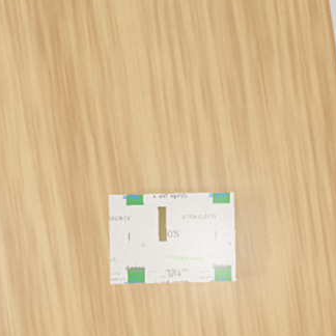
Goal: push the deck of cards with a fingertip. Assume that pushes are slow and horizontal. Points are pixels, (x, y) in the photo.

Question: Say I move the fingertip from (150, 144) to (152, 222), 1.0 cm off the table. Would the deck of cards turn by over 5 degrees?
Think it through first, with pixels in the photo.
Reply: In the photo, it goes mostly down.
The center of mass is at (173, 238).
The push's line passes left of the center of mass.
Pushing down, left of the center of mass, turns it counterclockwise.
Answer: Yes
